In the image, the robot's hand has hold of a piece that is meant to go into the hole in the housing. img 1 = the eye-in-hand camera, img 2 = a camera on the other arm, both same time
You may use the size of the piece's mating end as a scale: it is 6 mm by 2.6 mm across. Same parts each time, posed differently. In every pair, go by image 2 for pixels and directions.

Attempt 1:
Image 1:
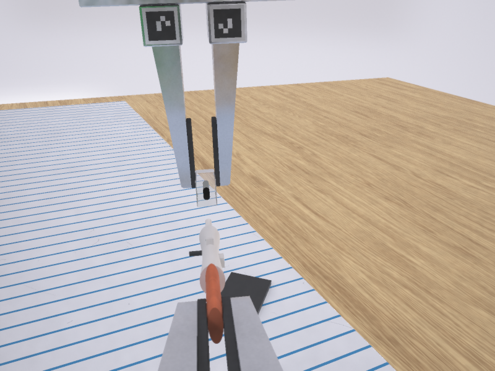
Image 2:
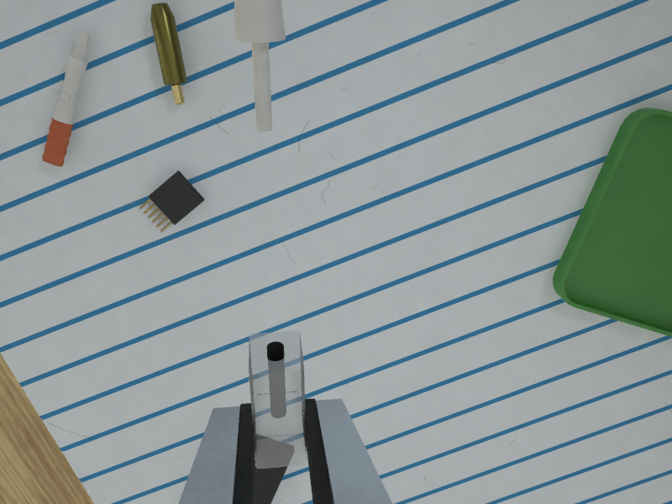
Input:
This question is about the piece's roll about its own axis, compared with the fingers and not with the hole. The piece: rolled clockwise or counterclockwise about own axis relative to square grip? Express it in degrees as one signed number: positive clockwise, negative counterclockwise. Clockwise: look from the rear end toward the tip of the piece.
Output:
0
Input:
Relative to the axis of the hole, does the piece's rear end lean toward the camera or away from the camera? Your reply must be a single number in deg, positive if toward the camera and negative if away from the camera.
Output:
0
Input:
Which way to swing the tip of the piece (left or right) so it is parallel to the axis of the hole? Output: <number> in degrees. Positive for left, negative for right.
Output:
0
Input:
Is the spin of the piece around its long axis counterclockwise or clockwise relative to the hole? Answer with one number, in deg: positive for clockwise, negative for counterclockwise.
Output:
0
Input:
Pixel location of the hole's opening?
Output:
[275, 351]
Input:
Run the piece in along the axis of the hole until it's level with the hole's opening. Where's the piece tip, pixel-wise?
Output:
[275, 351]

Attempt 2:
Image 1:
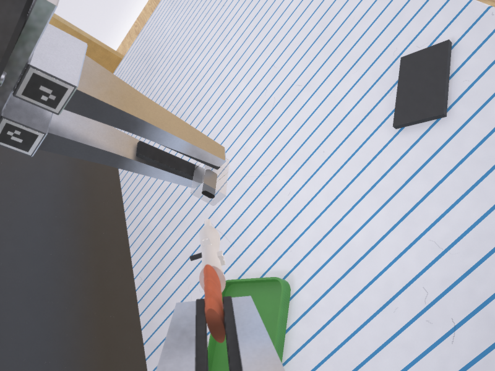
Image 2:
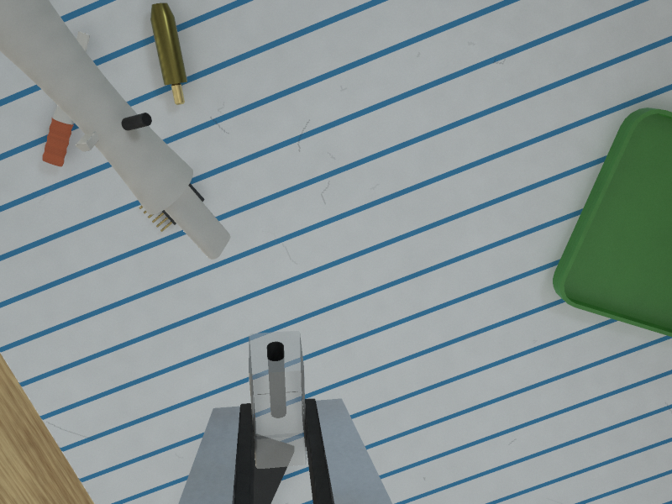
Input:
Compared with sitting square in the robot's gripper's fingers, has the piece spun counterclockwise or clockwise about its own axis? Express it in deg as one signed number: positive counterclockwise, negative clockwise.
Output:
14
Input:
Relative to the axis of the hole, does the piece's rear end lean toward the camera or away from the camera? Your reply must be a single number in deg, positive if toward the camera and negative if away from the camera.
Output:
13
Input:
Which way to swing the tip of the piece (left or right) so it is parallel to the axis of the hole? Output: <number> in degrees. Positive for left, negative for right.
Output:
30
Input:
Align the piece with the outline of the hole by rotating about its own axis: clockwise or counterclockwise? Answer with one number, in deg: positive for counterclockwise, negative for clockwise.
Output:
35
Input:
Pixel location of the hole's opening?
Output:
[275, 351]
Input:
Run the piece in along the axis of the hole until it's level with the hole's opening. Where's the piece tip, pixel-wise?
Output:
[230, 362]

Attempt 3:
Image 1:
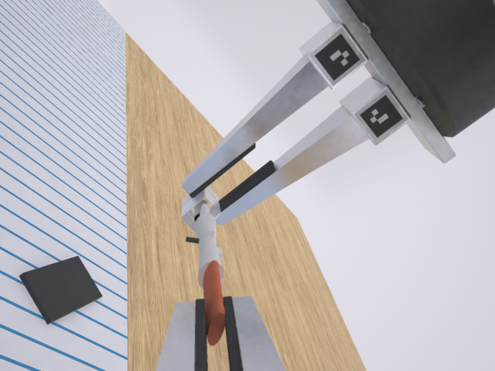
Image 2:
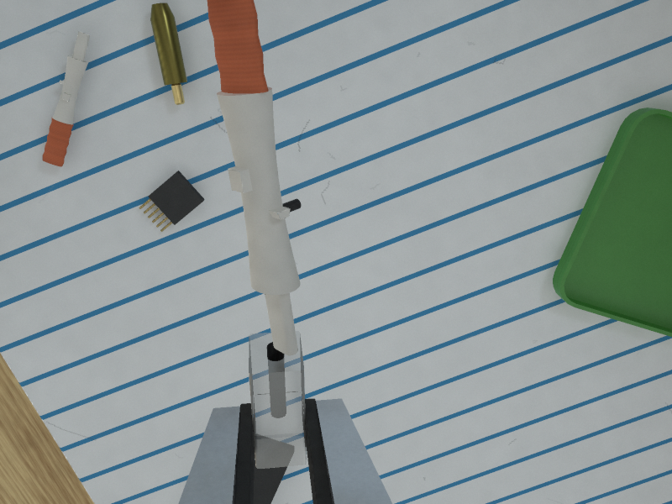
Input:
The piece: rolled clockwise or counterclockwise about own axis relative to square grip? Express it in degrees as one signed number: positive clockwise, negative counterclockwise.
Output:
16
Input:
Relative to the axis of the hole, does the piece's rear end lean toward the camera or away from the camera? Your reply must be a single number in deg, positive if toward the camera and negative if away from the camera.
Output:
-3
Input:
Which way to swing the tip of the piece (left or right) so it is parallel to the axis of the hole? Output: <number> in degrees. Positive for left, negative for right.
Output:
6
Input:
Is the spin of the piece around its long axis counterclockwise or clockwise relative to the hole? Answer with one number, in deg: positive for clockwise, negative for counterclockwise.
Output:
-36
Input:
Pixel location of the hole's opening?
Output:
[275, 351]
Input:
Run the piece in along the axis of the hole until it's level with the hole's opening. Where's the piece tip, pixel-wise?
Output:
[286, 359]

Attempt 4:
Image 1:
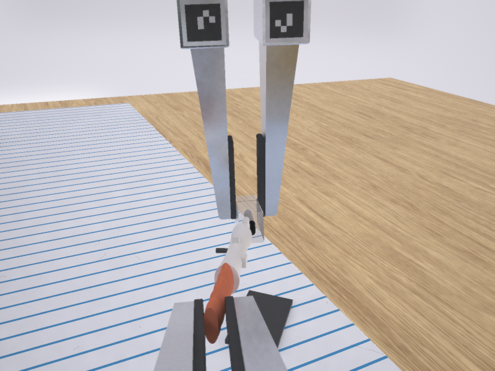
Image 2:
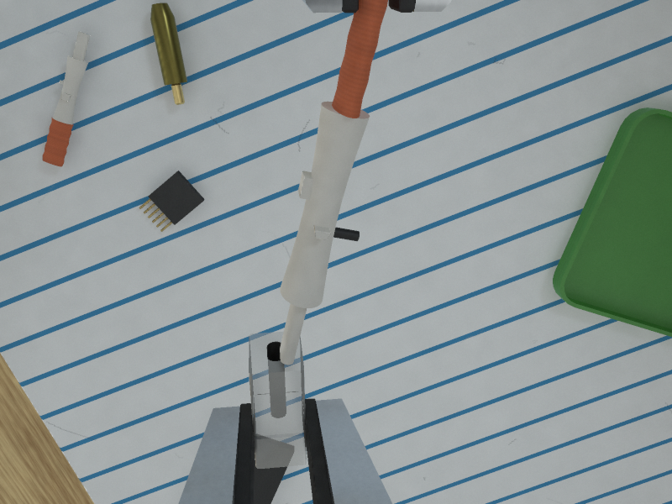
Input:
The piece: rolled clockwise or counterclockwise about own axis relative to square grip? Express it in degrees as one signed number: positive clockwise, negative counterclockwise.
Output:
0
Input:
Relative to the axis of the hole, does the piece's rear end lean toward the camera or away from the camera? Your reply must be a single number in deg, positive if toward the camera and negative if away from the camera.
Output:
0
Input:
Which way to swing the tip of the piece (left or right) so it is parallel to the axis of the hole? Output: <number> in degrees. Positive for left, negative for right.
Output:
-13
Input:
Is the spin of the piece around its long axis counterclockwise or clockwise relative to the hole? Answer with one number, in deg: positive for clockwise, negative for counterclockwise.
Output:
0
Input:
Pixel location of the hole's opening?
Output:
[275, 351]
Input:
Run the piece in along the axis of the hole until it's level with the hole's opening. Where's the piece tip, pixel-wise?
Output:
[286, 358]

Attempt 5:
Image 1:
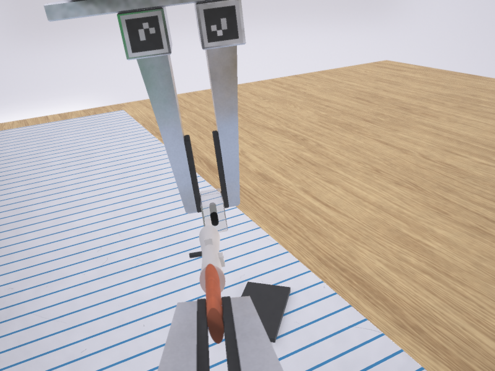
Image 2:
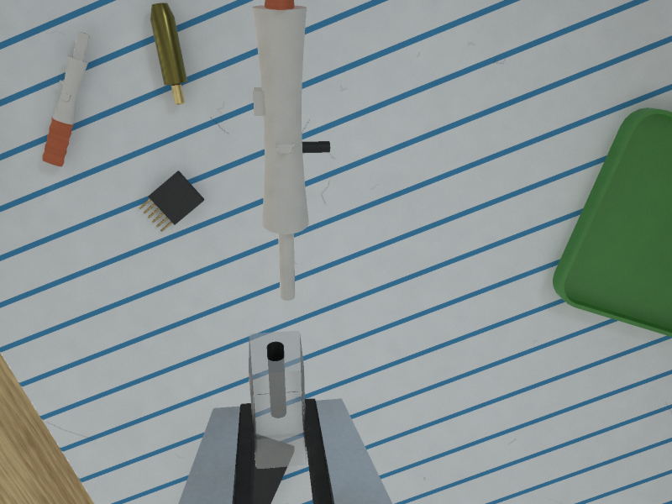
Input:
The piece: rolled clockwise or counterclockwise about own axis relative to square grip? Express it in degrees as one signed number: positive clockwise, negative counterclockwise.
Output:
-5
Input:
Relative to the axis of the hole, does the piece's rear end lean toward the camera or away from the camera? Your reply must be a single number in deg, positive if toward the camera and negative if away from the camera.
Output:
0
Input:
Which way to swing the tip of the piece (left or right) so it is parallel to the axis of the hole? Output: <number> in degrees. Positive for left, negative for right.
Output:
-1
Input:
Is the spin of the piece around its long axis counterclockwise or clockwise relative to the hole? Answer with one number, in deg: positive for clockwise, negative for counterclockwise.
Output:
0
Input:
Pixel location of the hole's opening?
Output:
[275, 351]
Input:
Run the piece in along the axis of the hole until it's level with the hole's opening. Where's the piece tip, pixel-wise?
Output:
[290, 359]
